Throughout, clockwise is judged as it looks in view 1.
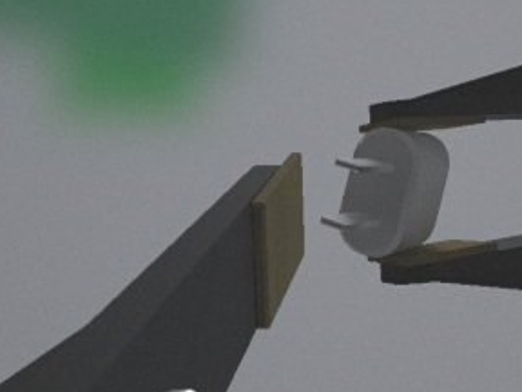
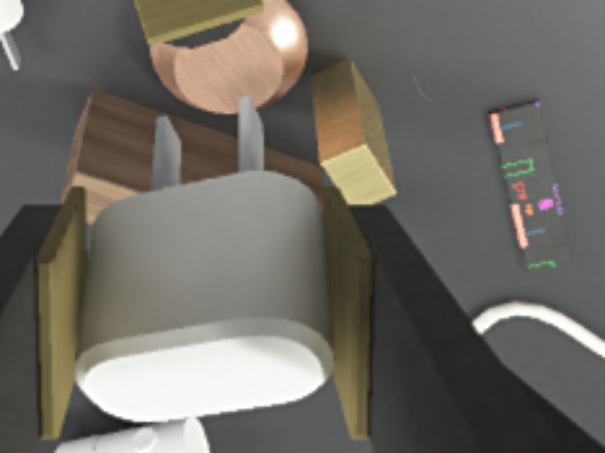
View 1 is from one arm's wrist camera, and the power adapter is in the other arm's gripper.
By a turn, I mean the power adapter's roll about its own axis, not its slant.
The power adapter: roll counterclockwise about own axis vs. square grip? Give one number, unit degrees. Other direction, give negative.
-20
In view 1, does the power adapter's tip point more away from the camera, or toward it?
Toward
